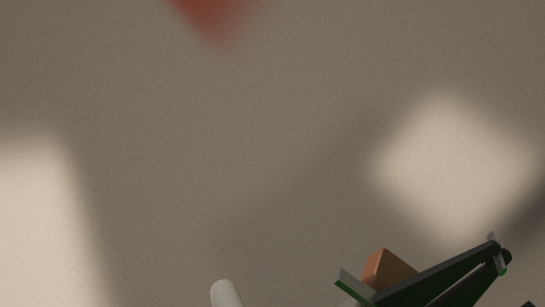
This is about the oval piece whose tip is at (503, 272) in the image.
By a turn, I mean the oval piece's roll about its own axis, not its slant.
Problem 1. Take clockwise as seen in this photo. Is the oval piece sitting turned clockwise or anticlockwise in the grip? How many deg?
Anticlockwise, 15 degrees
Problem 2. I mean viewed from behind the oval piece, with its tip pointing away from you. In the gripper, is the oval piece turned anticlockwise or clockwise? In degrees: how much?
Clockwise, 15 degrees
